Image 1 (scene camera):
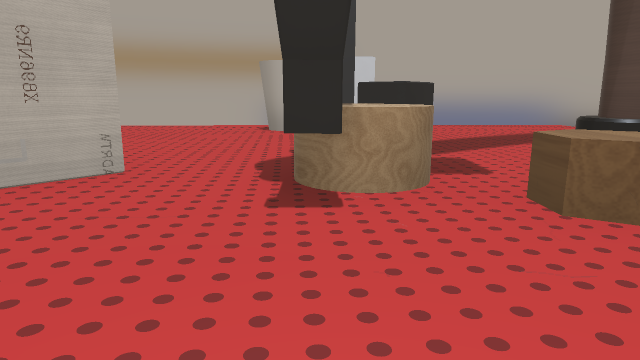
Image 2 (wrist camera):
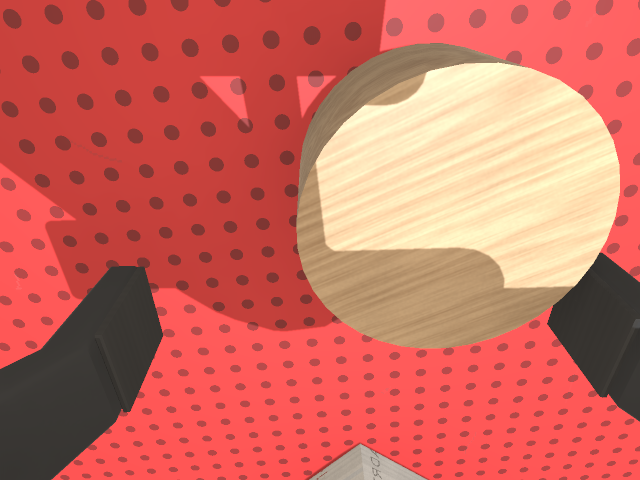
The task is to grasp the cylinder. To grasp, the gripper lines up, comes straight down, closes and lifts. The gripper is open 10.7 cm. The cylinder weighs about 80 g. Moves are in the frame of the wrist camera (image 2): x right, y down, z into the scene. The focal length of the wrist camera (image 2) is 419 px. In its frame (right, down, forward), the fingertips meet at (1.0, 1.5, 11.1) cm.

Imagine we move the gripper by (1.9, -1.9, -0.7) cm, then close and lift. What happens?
It's held firmly, and lifts cleanly.
